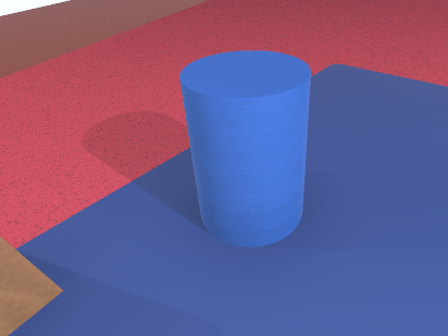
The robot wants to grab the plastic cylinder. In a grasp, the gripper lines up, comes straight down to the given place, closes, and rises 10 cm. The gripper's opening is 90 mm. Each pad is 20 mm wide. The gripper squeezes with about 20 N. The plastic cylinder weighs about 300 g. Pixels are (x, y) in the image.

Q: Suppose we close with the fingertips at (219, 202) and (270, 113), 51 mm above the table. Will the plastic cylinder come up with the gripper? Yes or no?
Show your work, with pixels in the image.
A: Way in: clear.
The fingers overlap it by 44 mm from their tips.
Width at the pads: 66 mm
Once gripped, the pads press on it head-on.
Weight: about 300 g
Center of mass: (248, 147), 3 mm horizontally from the middle of where it's gripped
The pads can hold that.
Answer: Yes
